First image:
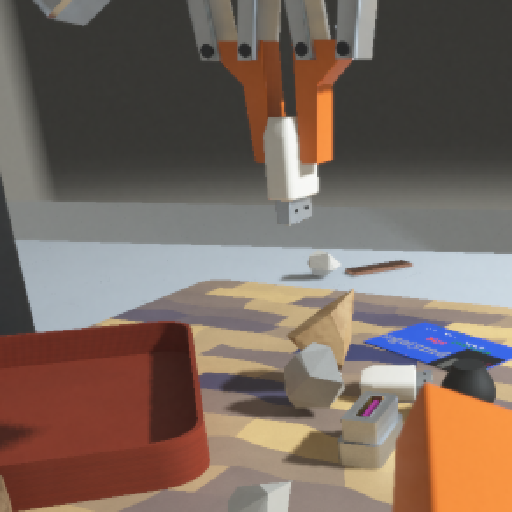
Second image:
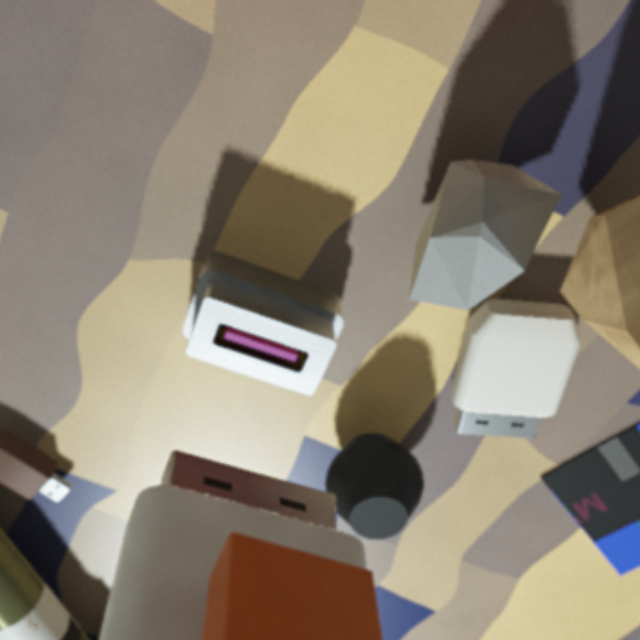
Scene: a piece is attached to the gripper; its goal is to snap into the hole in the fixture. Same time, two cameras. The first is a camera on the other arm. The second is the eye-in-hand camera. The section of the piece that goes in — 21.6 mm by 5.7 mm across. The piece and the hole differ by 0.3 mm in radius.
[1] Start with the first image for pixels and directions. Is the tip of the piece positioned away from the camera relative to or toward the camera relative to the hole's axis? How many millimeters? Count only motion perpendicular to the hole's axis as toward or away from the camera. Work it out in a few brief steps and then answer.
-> The first image: leading end at [295, 220], hole at [370, 406]
The second image: leading end at [249, 486], hole at [261, 348]
Let g be the gap along the axis, d the offset away from the first image's camera, and s the offset to the right in the first image
s ≈ -26.0 mm
In the first image it looks 72.9 mm out along the axis: 0.92 g + 0.4 d + 0.02 s = 72.9
In the second image it looks 0.0 mm across the axis (right is positive): 0.99 d + 0.12 s = 0.0
Solving: g = 78.4 mm, d = 3.2 mm
=> away, 3.2 mm

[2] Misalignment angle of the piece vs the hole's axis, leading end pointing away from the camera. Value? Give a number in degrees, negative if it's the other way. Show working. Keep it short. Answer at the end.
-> If it were straight, the piece would be seen about 80° from end-on
It's seen about 81° from end-on
Its rear end leans 81 - 80 = 1° away from the camera, so its leading end points toward the camera
=> -1

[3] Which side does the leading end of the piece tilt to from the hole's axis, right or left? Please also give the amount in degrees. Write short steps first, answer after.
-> Leading end at [295, 220]
30 mm back along its center line: [290, 137]
If it were straight, that would be at [288, 137]
The difference has a component of 1.6 px right
At about 2.73 px/mm, that's 1.6 / 2.73 = 0.6 mm
Its rear end leans asin(0.6 / 30) = 1° that way, so its leading end points left
=> left, 1°

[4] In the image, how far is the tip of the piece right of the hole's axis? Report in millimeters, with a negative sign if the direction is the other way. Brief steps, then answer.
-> Leading end at [295, 220], hole at [370, 406]
Gap along the axis ≈ 78.7 mm
Pushed straight in, it lands at [309, 406]
Its miss has a component of 60.2 px left
Scale that way ≈ 2.32 px/mm
Offset = 60.2 / 2.32 = 25.9 mm
=> -25.9
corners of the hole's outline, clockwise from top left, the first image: [371, 395], [385, 397], [368, 417], [354, 415]
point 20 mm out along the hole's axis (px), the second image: [256, 397]
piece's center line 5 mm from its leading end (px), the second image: [248, 514]
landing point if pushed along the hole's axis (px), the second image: [270, 240]
